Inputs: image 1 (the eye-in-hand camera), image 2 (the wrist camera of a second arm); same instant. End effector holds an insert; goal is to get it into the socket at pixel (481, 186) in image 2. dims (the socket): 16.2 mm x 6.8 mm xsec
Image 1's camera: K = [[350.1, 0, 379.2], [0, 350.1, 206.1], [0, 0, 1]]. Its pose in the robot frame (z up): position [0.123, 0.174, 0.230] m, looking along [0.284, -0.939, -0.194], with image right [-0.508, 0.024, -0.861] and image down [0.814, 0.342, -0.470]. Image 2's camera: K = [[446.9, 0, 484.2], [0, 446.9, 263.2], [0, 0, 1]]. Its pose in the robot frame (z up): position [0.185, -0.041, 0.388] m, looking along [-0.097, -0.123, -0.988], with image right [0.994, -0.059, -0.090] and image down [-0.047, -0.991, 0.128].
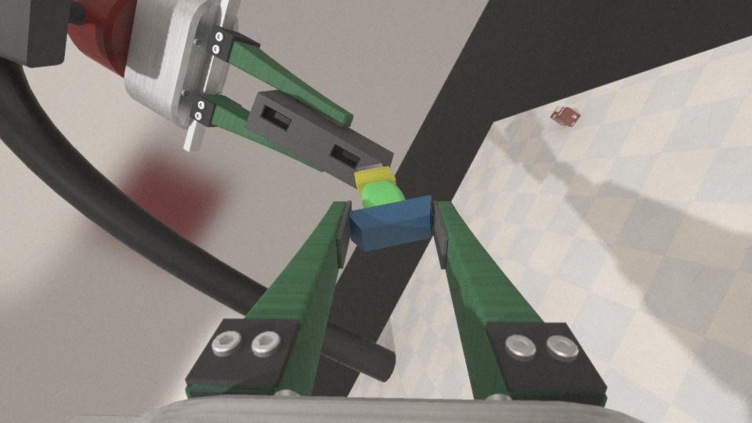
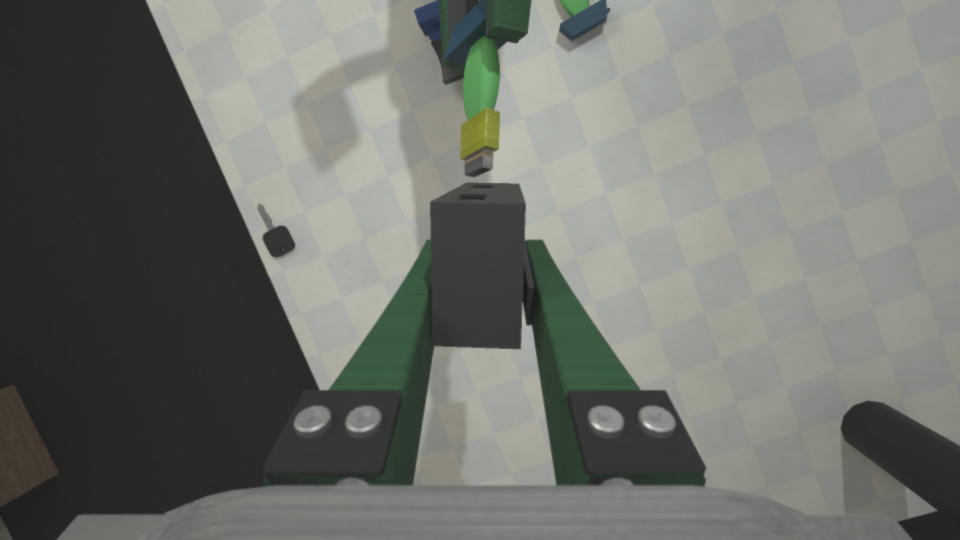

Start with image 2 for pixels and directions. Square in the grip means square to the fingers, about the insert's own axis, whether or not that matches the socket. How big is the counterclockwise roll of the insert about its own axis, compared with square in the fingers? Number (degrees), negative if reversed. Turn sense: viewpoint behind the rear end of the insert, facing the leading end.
6
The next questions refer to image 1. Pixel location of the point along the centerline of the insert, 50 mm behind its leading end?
(388, 212)
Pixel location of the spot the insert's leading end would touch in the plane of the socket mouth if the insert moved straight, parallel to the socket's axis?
(370, 167)
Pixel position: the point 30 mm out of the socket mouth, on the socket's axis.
(333, 170)
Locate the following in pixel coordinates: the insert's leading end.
(370, 169)
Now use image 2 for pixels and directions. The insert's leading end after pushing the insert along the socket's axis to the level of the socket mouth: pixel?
(478, 183)
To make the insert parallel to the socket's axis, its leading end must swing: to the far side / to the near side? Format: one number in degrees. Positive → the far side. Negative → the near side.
19
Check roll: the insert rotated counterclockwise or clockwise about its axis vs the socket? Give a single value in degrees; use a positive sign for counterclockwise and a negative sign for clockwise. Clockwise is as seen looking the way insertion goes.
36
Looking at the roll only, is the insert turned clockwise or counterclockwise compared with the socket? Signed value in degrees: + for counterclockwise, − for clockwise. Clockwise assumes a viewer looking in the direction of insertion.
36
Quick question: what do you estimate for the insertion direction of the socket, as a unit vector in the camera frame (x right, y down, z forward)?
[-0.01, 0.97, 0.23]
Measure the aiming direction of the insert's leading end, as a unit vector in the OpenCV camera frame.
[-0.03, 0.99, -0.10]
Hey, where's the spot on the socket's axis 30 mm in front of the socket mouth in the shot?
(482, 100)
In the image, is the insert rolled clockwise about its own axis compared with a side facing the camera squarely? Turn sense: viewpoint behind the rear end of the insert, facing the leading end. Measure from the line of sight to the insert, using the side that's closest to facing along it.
no
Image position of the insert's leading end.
(478, 172)
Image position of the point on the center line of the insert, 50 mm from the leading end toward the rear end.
(481, 55)
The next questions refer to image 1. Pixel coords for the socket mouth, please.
(344, 157)
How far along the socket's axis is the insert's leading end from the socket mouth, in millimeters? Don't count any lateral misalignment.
5 mm
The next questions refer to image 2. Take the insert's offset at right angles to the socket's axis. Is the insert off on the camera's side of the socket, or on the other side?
the other side
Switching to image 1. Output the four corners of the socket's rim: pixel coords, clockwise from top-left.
(335, 145), (359, 158), (354, 168), (330, 155)
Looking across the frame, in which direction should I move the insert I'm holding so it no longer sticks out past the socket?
To the left.
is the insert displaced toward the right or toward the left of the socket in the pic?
toward the right
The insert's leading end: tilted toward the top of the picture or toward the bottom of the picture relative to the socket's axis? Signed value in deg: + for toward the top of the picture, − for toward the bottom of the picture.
9
